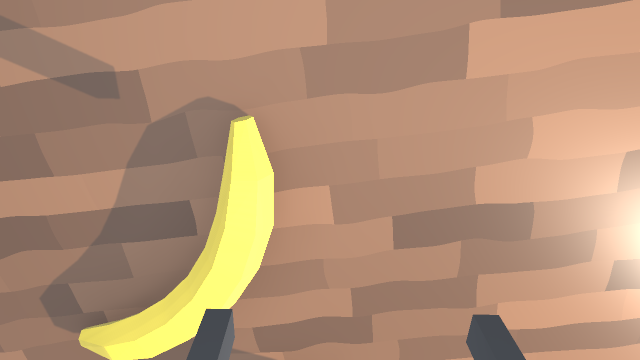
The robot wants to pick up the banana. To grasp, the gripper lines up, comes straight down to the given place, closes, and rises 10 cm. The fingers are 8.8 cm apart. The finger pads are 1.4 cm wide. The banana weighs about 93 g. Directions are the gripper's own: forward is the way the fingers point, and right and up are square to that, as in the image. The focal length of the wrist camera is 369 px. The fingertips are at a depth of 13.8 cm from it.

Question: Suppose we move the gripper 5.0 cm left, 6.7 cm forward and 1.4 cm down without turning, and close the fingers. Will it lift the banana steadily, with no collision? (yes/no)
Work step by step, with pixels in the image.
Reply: Open fingertips: (170, 247) and (330, 251)
Their height above the table: 1.1 cm
Way in: clear.
The fingers overlap it by 1.7 cm from their tips.
Width at the pads: 4.0 cm
Once gripped, the pads press on it head-on.
Weight: about 93 g
Center of mass: (197, 279), 2.8 cm horizontally from the middle of where it's gripped
The pads can hold that.
Answer: yes

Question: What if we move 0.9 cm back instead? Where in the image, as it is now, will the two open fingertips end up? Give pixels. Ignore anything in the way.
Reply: (228, 342) and (478, 347)

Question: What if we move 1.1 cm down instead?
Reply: (235, 344) and (463, 349)
